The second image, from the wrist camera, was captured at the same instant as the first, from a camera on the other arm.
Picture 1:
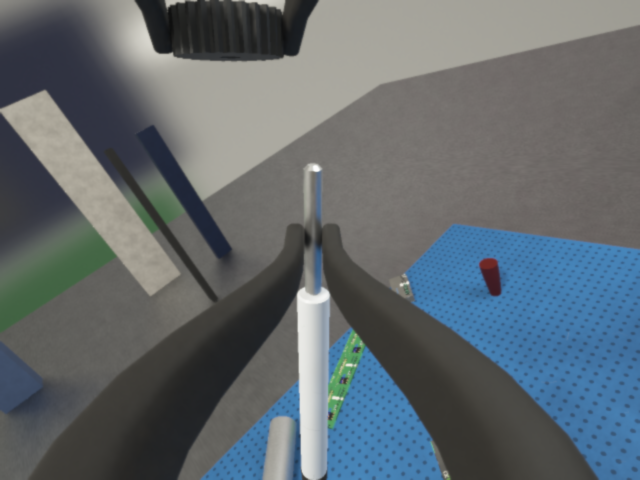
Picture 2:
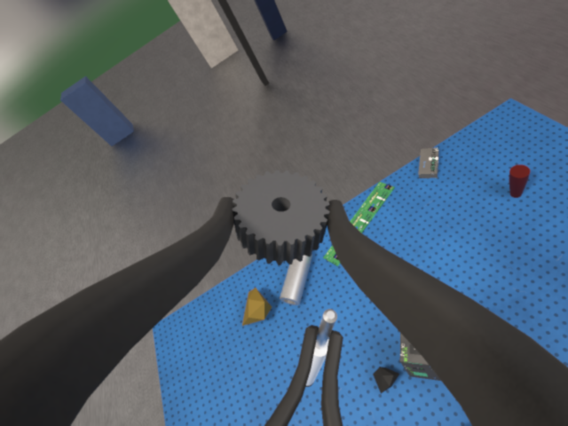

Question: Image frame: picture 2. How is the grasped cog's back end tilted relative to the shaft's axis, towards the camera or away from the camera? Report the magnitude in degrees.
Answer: away, 4°
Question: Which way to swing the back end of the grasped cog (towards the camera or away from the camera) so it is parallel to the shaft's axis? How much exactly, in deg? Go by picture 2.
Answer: towards, 4°
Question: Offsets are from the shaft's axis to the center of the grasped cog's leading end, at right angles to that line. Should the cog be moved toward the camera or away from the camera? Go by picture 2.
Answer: toward the camera
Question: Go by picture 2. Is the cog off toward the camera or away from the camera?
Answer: away from the camera
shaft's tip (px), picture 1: (312, 164)
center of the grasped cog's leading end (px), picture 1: (230, 57)
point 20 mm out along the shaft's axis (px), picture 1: (312, 93)
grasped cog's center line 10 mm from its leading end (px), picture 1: (227, 20)
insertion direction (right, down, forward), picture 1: [0.00, 0.91, 0.41]
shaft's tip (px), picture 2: (330, 314)
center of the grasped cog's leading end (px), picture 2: (280, 225)
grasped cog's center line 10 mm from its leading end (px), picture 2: (281, 208)
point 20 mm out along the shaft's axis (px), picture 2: (337, 296)
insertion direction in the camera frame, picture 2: [-0.02, 0.57, 0.82]
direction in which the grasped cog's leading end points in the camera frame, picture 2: [-0.02, 0.62, 0.78]
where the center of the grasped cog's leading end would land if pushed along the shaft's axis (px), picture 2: (280, 262)
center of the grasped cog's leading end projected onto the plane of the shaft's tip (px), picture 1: (238, 152)
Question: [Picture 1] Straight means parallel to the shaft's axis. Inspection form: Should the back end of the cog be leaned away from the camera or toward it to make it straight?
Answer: The back end should be leaned 4° toward the camera.
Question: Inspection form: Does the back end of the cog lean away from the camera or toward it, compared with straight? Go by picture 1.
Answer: The back end leans 4° away from the camera.
